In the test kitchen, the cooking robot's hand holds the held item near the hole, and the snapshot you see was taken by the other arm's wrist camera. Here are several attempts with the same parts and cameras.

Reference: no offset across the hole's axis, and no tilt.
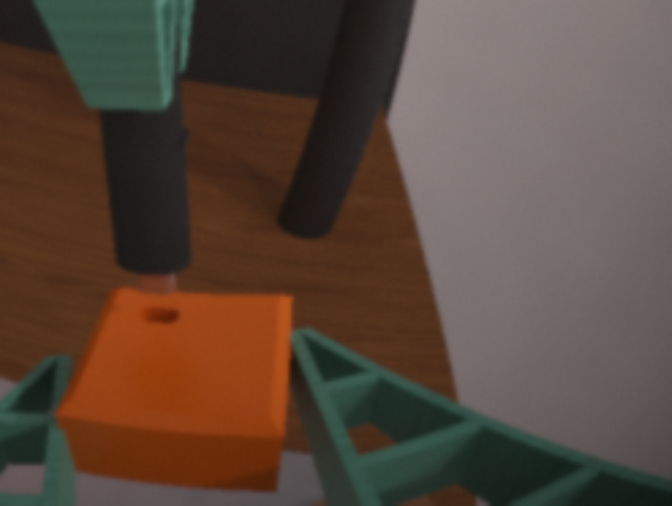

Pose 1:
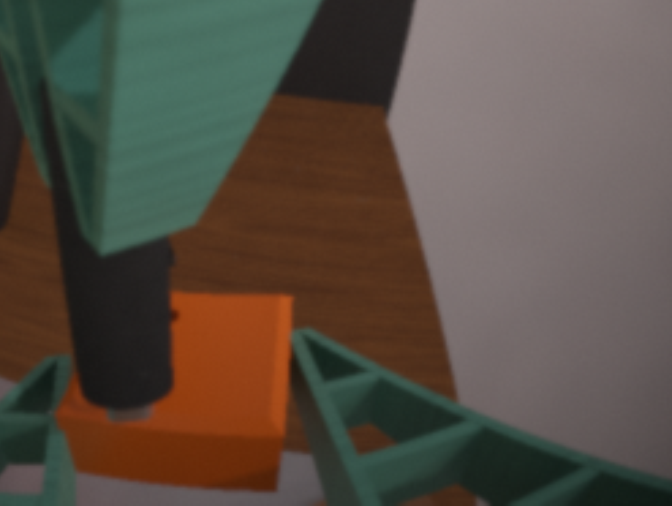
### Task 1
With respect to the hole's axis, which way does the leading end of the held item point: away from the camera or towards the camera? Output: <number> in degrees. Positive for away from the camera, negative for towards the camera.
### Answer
0

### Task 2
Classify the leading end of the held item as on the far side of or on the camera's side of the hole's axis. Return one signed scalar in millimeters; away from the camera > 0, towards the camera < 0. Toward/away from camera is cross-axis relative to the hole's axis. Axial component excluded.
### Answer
-20

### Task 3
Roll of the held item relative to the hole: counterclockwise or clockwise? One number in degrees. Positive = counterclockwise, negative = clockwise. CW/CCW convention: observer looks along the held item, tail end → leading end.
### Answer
22

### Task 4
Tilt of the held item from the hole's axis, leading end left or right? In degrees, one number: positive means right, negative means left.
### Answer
-1

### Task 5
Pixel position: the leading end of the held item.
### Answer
(129, 414)

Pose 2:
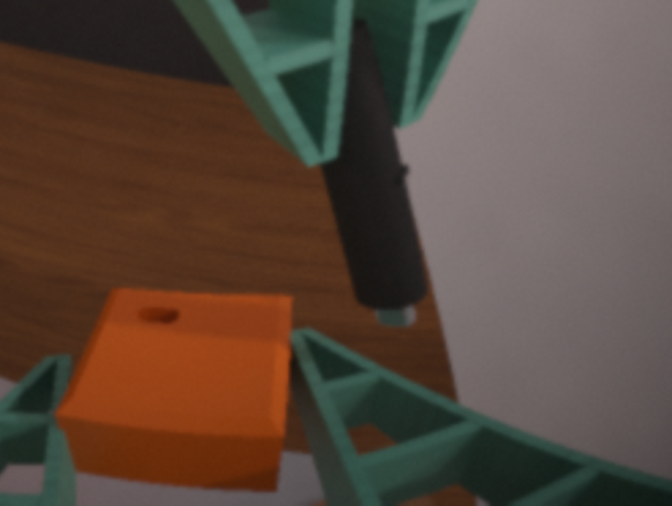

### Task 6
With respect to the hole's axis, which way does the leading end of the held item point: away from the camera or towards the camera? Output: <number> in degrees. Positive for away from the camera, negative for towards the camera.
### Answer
-3

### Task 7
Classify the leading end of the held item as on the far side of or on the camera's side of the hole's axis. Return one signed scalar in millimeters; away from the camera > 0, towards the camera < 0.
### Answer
-3

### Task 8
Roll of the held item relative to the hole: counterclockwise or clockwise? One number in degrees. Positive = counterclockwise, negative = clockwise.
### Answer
-29

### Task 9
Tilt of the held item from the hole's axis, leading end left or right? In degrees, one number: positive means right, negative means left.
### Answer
15

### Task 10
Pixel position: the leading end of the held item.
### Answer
(396, 320)
